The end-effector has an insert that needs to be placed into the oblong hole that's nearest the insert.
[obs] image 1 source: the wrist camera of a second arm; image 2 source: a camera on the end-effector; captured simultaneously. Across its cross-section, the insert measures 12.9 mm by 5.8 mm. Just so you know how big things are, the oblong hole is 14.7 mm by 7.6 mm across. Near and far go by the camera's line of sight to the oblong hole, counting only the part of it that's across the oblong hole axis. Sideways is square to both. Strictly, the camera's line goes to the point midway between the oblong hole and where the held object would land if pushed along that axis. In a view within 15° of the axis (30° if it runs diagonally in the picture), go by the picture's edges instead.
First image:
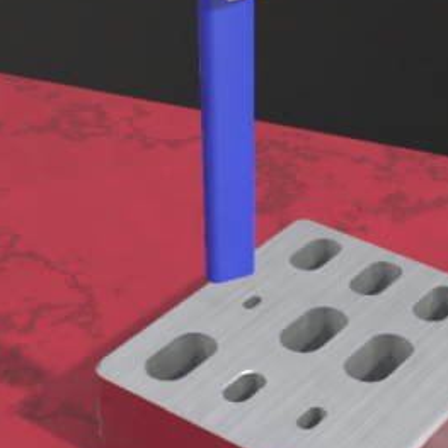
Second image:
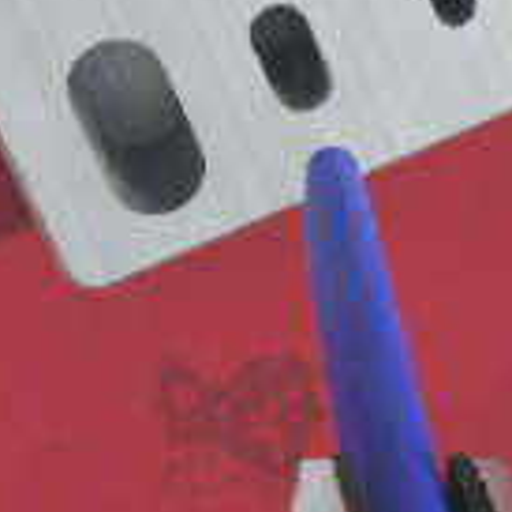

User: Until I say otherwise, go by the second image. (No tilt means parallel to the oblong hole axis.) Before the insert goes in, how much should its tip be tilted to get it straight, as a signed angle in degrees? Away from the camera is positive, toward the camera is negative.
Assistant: -3°
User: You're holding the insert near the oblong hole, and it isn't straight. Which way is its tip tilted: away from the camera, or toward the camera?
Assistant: away
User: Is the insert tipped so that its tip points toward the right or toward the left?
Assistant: Its tip points toward the right.
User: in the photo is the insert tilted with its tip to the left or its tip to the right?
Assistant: right
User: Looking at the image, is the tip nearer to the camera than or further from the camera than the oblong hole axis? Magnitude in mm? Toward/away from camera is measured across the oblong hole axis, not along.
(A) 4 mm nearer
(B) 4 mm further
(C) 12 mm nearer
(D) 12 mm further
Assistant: B
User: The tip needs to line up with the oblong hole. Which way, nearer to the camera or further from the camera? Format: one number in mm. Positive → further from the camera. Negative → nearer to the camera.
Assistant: -4
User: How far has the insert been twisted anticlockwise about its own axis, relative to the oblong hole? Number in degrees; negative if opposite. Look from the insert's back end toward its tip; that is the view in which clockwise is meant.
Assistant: -25
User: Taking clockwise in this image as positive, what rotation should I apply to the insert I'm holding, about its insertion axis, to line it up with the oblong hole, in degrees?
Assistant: -25°
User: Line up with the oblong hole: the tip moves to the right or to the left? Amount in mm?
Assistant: 4 mm right
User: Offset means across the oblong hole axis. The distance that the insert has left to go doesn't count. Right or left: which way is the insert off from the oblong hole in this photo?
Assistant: It's off to the left.
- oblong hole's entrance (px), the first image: (244, 386)
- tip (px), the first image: (230, 274)
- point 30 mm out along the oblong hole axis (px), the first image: (249, 292)
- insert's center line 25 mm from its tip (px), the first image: (228, 179)
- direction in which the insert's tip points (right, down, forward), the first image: [0.04, 0.81, 0.59]
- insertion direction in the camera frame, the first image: [-0.01, 0.74, 0.67]
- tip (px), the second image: (331, 201)
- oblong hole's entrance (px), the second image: (291, 59)
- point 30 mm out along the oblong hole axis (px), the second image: (335, 140)
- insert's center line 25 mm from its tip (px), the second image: (350, 295)
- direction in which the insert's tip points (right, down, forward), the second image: [0.11, -0.28, 0.95]
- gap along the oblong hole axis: 36 mm
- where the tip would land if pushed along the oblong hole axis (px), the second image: (278, 96)
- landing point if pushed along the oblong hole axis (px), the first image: (225, 388)
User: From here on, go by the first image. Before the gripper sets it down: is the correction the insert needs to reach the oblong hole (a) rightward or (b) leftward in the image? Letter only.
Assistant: a
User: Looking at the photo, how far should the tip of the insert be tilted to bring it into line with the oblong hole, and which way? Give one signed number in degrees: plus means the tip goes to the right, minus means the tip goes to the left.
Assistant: -3°
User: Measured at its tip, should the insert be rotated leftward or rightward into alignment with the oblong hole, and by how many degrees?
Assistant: Leftward, 3°
